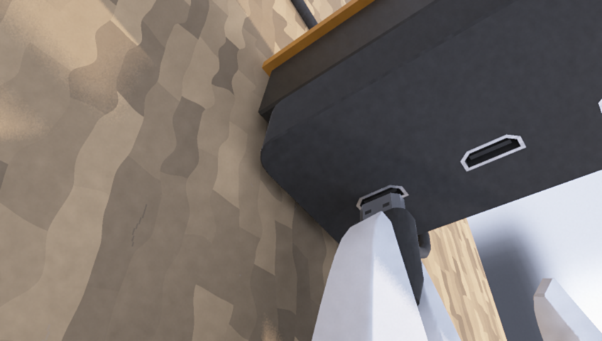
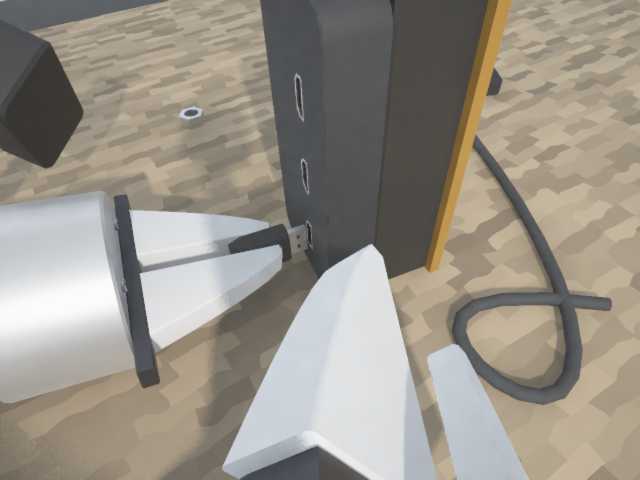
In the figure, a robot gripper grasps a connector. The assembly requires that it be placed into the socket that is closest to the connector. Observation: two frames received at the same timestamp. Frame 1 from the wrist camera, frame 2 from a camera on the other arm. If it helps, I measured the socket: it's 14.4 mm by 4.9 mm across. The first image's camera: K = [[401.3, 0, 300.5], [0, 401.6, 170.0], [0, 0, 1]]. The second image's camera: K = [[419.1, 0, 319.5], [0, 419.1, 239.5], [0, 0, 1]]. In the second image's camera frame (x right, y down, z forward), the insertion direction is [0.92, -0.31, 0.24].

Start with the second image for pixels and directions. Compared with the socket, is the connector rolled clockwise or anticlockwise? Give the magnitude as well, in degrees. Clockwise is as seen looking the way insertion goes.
0 degrees
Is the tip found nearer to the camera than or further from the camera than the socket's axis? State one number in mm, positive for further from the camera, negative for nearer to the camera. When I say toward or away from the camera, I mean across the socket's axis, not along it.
0.1
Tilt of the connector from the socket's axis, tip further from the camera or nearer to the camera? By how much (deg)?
0 degrees
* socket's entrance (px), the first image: x=380, y=198
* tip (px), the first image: x=380, y=202
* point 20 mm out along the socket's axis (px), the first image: x=383, y=249
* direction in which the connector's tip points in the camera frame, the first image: [0.10, -0.66, 0.75]
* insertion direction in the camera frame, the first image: [0.10, -0.65, 0.75]
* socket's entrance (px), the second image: x=309, y=234
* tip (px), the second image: x=305, y=235
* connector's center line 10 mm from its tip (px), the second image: x=285, y=242
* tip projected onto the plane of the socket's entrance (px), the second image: x=309, y=234
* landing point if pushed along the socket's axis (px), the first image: x=379, y=198
